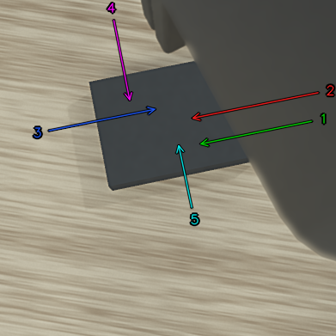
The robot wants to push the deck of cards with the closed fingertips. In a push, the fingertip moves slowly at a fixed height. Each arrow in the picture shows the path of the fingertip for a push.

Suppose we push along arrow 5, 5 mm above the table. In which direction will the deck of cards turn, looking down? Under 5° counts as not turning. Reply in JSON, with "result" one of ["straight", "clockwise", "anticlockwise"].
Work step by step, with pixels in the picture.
The push goes from (191, 207) to (178, 145).
In the picture, it goes mostly up.
The center of mass is at (174, 121).
The push's line passes through the center of mass.
Pushing up, through the center of mass, slides it with almost no turn.
Answer: {"result": "straight"}
